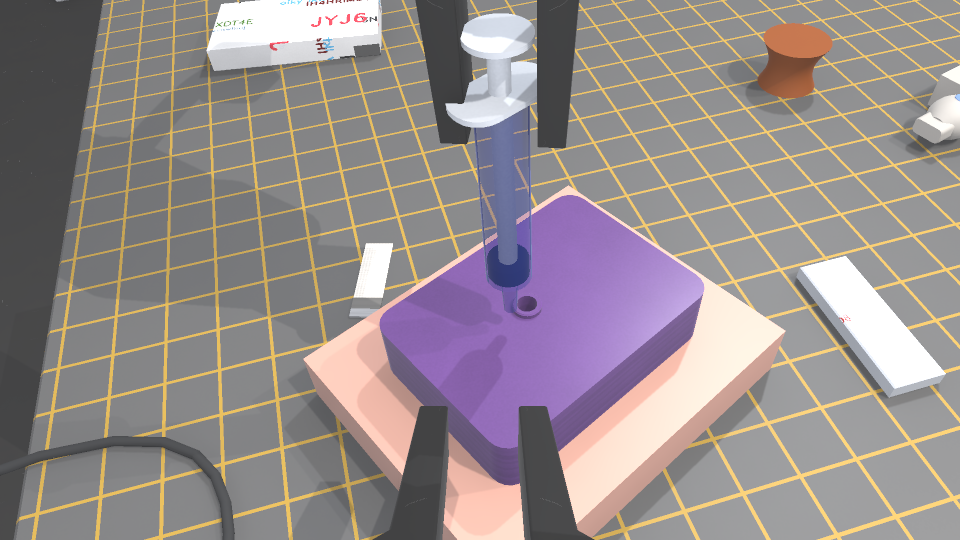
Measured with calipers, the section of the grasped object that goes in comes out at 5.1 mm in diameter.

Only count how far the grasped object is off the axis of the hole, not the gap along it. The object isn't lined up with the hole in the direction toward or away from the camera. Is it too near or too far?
Too near
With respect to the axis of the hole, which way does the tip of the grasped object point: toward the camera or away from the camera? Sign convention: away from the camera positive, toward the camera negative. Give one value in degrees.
0
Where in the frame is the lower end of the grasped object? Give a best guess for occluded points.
(510,308)
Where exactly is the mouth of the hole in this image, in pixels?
(526,303)
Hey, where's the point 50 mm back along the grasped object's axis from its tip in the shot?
(504,188)
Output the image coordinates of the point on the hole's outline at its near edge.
(527,311)
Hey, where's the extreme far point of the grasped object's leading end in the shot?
(510,303)
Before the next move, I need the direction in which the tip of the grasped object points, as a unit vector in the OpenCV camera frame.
[0.06, 0.68, 0.73]
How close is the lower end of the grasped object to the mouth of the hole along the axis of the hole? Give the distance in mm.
7.2 mm
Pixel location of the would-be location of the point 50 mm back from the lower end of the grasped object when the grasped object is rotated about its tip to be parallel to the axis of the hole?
(504,188)
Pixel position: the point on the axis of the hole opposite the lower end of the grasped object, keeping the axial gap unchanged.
(526,289)
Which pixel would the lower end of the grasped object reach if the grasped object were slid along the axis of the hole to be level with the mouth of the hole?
(511,322)
